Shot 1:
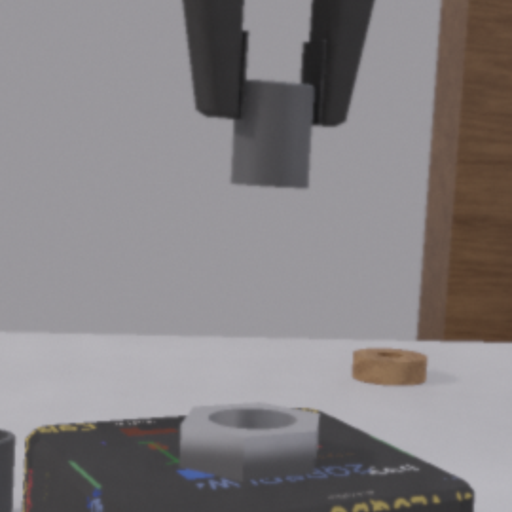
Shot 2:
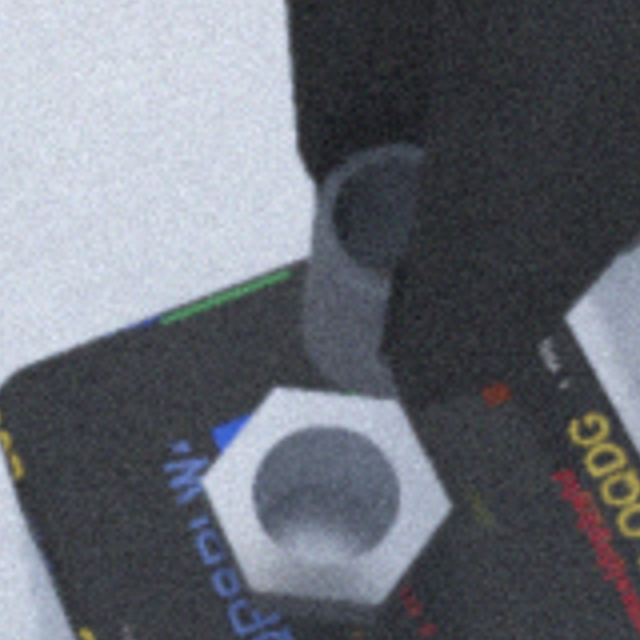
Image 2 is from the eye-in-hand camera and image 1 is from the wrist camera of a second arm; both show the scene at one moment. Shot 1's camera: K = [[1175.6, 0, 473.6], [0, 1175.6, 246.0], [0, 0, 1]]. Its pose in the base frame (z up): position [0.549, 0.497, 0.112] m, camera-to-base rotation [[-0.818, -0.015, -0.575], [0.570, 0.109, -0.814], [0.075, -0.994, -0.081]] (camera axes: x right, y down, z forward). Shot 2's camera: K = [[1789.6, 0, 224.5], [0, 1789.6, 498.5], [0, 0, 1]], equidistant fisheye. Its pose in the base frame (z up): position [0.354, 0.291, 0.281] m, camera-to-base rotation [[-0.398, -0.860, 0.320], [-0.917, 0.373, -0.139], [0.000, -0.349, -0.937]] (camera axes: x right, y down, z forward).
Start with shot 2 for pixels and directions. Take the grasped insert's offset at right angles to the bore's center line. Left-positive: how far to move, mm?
3.5 mm
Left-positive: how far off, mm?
-3.5 mm
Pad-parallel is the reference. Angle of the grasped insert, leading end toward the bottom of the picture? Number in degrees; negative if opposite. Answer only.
0
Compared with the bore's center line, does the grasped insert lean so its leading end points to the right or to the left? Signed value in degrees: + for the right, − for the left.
-1
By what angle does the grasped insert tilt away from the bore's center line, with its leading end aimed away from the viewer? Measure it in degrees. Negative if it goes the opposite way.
-1
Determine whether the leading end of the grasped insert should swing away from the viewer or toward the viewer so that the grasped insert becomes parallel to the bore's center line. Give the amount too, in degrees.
1° away
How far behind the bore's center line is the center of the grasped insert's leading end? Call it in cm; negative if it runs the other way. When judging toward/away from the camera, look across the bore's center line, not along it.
0.00
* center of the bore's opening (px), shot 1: (253, 418)
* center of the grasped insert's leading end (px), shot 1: (269, 185)
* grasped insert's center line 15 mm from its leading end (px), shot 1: (273, 122)
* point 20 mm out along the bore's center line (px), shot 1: (258, 335)
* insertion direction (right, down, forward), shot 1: [-0.08, 0.99, 0.08]
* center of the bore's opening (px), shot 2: (326, 493)
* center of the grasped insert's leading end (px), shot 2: (383, 325)
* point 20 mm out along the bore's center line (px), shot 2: (334, 440)
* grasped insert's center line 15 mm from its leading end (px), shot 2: (396, 262)
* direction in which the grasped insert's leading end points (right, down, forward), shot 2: [-0.01, 0.36, 0.93]
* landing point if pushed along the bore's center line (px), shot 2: (350, 498)
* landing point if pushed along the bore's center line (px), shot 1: (255, 415)
